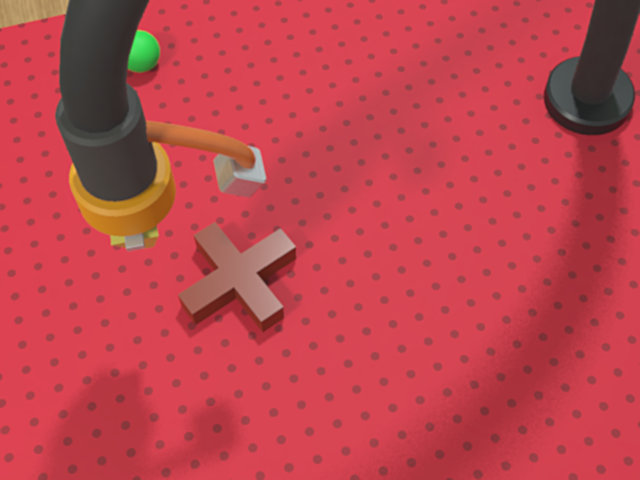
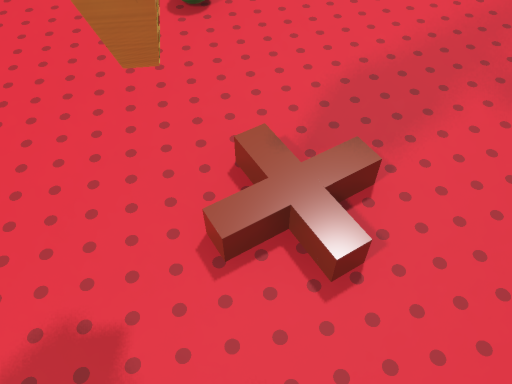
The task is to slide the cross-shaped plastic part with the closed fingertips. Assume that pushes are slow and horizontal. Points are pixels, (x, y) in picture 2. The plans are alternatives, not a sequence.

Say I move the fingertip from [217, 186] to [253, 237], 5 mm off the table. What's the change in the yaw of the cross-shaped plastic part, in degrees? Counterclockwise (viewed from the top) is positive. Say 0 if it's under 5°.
30

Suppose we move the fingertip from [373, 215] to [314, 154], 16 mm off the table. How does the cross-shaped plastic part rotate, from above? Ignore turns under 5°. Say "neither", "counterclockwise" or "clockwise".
counterclockwise

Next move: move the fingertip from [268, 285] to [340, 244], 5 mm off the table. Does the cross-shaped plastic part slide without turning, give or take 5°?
No
